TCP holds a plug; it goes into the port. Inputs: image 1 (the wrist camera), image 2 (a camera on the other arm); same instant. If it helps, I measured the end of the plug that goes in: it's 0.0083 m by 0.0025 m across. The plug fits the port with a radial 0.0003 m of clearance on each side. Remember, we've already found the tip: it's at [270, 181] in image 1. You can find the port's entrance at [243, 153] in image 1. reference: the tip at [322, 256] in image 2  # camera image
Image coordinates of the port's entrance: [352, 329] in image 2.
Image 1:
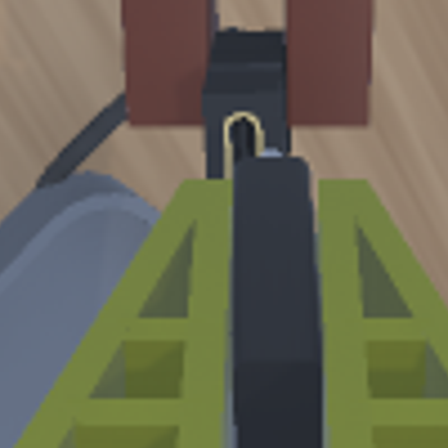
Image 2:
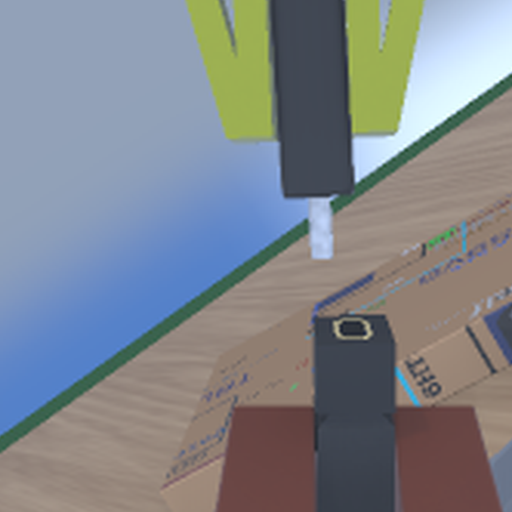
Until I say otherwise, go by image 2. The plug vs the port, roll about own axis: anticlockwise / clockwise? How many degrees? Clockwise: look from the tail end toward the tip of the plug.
clockwise, 2 degrees

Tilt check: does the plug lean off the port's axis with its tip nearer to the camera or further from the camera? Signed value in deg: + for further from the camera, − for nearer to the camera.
-6

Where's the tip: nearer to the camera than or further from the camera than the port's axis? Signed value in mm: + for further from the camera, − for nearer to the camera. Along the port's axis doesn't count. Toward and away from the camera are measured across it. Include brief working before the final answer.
Image 2: tip at [322, 256], port at [352, 329]
Image 1: tip at [270, 181], port at [243, 153]
Let g be the gap along the axis, d the offset away from image 2's camera, and s the offset to the right in image 2
s ≈ -3.4 mm
In image 2 it looks 8.3 mm out along the axis: 0.97 g + 0.23 d = 8.3
In image 1 it looks 2.6 mm out along the axis: 0.38 g + 0.92 d + 0.12 s = 2.6
Solving: g = 8.6 mm, d = -0.3 mm
Answer: -0.3

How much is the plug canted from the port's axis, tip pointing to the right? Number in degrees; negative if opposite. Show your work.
Tip at [322, 256]
20 mm back along its center line: [311, 78]
If it were straight, that would be at [321, 78]
The difference has a component of 9.8 px to the left
At about 9.0 px/mm, that's 9.8 / 9.0 = 1.1 mm
Its tail end leans asin(1.1 / 20) = 3° that way, so its tip points to the right
Answer: 3
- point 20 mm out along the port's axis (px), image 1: [233, 226]
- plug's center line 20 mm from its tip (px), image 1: [274, 279]
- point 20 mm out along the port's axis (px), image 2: [352, 155]
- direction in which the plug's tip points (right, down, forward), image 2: [0.06, 0.98, 0.17]
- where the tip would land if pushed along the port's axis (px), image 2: [323, 330]
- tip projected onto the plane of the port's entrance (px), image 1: [273, 151]
